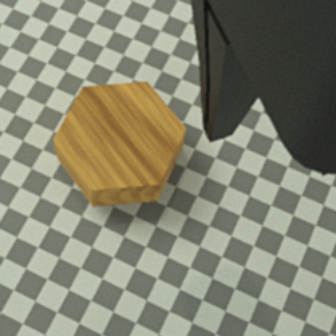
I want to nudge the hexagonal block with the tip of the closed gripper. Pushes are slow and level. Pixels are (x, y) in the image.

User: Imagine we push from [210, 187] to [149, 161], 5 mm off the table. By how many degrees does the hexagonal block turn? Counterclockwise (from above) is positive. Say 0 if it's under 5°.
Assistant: 0
